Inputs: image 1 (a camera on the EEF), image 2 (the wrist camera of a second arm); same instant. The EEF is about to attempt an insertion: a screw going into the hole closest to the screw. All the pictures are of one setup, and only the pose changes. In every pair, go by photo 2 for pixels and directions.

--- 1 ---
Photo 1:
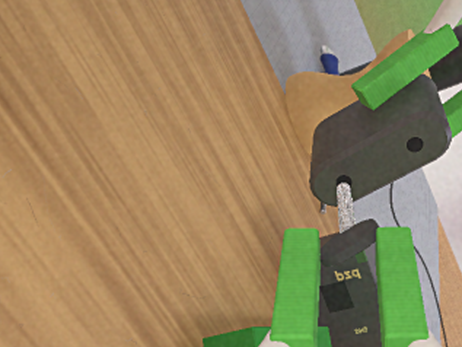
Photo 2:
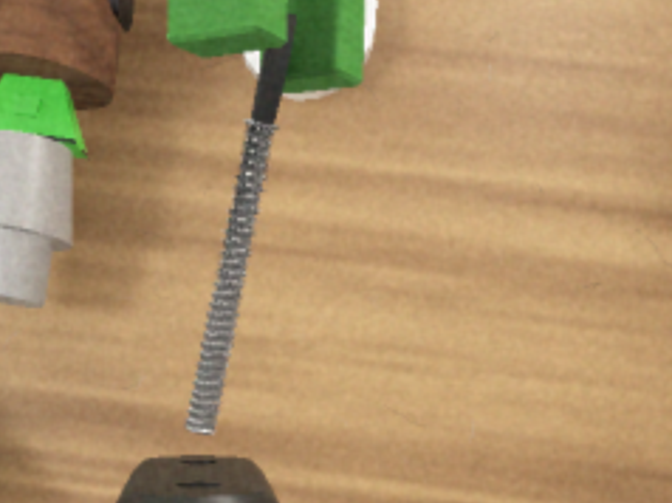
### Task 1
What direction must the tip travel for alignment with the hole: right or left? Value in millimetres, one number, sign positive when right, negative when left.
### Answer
-0.1

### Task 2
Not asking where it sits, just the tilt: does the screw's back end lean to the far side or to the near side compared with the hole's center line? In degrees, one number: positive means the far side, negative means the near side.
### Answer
-9

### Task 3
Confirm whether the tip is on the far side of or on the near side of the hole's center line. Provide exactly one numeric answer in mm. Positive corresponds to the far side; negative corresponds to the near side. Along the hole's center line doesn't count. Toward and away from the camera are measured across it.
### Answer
0.1
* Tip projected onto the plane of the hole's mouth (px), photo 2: [199, 462]

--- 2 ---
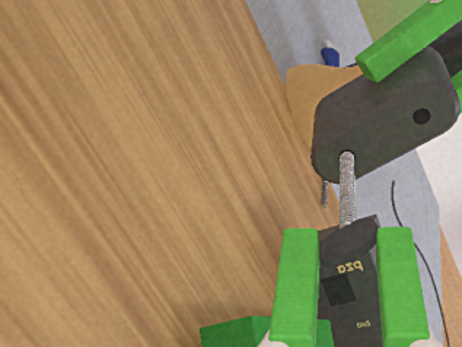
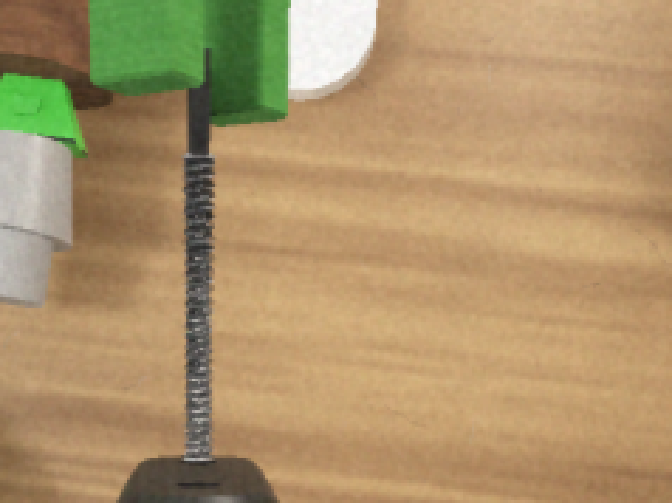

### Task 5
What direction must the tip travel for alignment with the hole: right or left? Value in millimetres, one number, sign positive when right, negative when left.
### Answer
0.0

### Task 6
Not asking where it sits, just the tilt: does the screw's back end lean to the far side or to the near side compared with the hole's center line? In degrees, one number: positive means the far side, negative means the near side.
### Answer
0

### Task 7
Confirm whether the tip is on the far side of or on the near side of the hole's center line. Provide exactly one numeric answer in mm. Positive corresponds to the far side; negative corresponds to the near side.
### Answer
0.0
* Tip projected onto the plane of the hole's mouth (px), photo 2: [198, 462]

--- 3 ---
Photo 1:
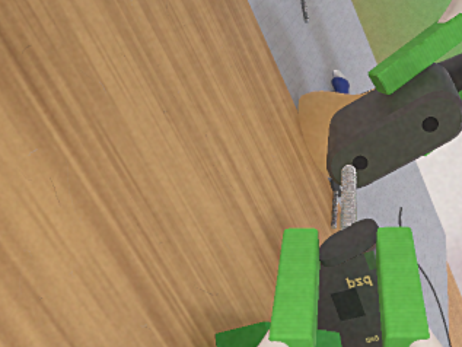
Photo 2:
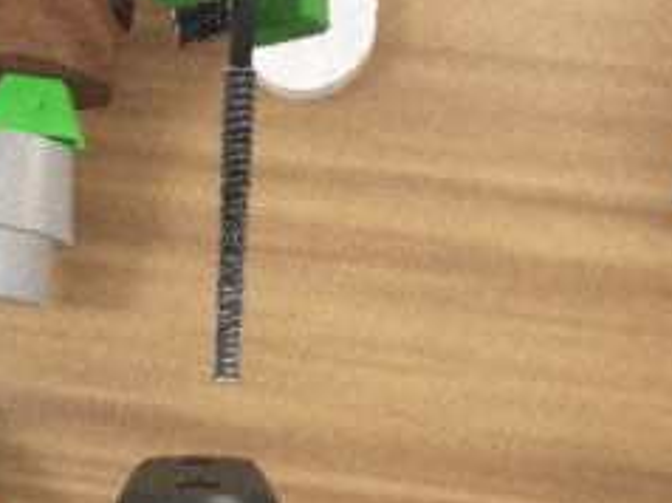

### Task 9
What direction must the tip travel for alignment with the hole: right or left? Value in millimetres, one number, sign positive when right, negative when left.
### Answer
-3.4

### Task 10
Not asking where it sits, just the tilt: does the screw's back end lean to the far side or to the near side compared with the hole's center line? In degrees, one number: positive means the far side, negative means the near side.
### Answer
-1

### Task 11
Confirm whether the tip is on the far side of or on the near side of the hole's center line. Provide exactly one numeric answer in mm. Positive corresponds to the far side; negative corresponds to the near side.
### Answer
1.8
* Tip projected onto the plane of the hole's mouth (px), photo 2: [226, 460]

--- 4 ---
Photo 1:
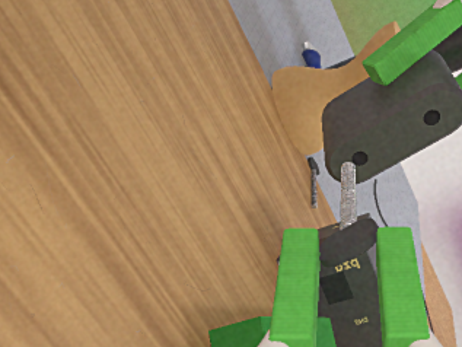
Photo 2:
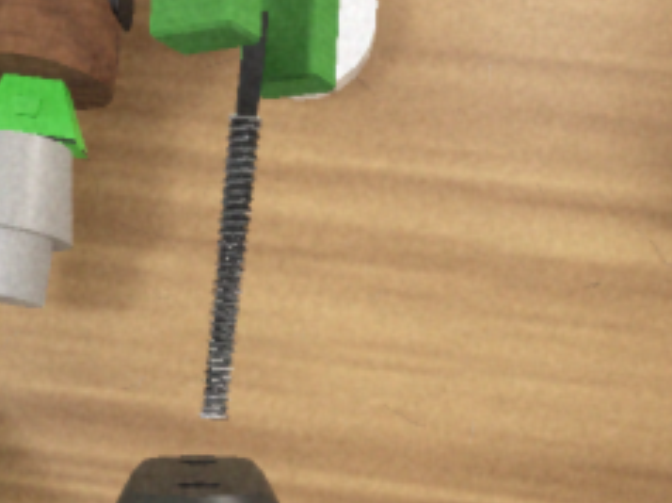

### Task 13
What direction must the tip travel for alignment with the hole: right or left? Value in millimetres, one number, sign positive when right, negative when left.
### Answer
-1.8

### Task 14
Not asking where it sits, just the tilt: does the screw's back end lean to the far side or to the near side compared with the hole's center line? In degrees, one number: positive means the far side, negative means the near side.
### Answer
1

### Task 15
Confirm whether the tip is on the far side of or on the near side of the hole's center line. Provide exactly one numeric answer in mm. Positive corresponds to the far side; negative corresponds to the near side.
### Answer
3.2
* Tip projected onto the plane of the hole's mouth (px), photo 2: [213, 459]

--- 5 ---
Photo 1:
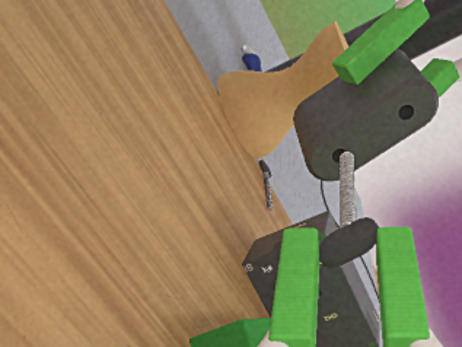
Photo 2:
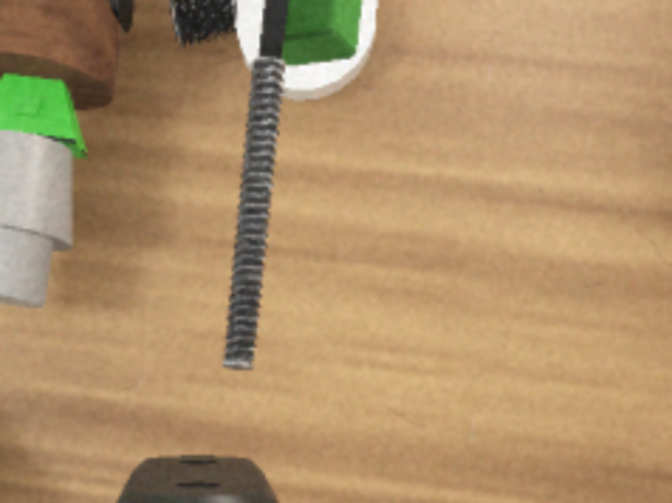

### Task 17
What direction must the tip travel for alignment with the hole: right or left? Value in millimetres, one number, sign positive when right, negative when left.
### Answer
-4.6

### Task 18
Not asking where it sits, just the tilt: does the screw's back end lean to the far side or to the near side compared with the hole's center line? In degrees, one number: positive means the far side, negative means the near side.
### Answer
10

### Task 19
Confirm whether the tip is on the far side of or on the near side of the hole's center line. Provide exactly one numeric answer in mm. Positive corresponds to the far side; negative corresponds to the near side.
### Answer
-2.6
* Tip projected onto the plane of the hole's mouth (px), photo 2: [237, 464]

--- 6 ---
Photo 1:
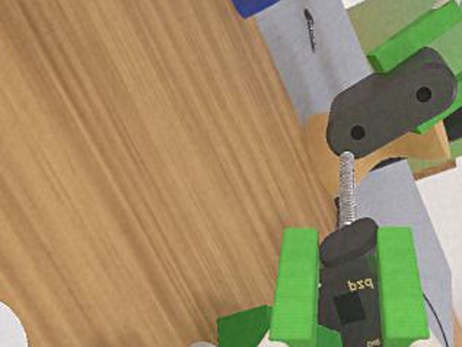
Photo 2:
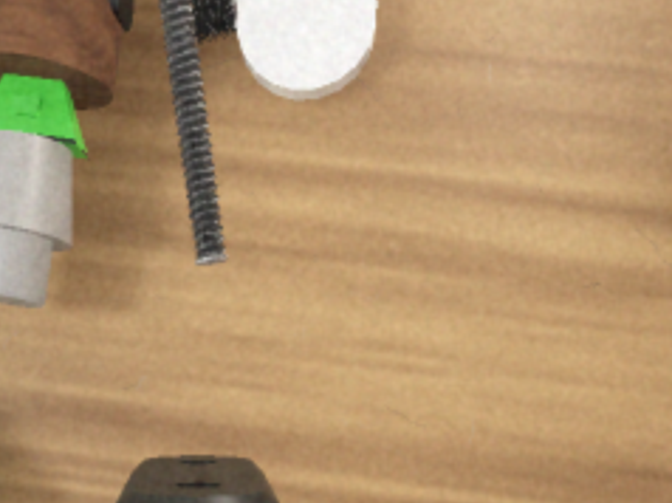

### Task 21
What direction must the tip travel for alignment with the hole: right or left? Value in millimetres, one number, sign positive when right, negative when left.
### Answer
-1.5

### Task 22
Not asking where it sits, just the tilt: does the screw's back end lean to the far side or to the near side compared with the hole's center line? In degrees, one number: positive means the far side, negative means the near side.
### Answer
3

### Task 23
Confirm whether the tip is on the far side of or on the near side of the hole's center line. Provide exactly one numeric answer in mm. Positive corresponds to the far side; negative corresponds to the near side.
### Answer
2.4
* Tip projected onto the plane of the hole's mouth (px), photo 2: [211, 460]
